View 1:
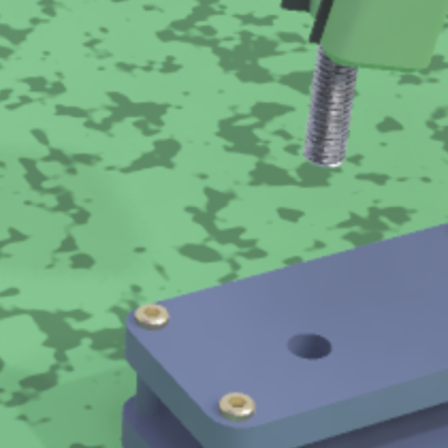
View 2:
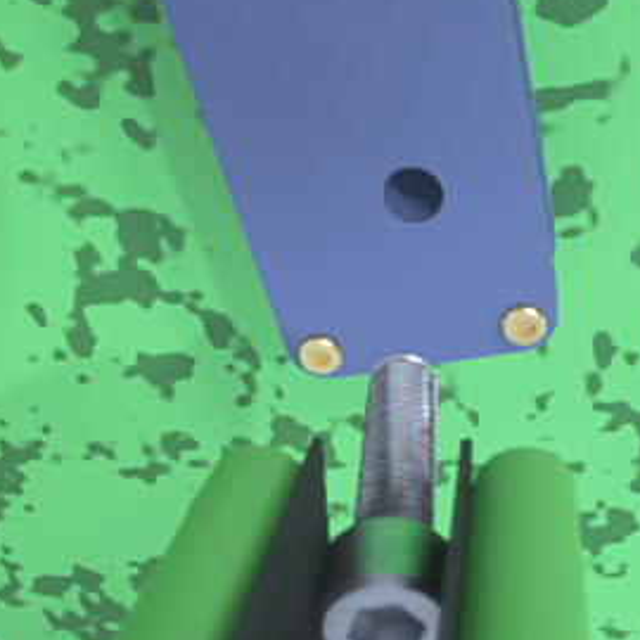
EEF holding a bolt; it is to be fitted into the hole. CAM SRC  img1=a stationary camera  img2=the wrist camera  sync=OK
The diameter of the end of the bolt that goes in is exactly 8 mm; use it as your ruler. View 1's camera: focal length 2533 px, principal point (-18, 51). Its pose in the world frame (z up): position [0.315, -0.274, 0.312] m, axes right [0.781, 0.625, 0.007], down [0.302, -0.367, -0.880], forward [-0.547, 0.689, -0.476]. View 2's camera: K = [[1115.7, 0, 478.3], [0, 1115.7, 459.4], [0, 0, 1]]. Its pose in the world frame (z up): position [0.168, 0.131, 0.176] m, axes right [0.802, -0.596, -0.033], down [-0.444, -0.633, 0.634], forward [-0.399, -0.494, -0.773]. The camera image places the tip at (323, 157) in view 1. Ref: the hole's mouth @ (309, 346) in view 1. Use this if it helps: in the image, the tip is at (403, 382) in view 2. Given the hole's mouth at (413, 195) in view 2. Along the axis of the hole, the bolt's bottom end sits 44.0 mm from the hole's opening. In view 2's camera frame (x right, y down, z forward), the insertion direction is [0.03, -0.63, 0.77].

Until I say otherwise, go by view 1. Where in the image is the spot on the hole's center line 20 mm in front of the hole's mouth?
(316, 259)
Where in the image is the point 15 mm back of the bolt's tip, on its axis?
(333, 87)
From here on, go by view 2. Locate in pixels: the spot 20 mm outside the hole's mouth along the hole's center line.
(400, 265)
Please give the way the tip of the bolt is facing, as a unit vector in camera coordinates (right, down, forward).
[-0.02, -0.61, 0.79]
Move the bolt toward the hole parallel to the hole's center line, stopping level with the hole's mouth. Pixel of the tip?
(429, 203)
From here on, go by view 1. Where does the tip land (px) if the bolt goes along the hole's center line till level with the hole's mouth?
(307, 353)
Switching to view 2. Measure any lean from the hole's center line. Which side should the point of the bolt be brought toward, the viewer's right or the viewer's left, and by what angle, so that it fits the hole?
The viewer's right, 2°
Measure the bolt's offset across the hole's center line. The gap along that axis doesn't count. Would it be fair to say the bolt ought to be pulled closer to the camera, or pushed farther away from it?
pulled
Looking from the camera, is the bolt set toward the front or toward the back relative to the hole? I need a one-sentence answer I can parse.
It is set toward the back.
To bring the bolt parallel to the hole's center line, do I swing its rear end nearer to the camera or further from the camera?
further
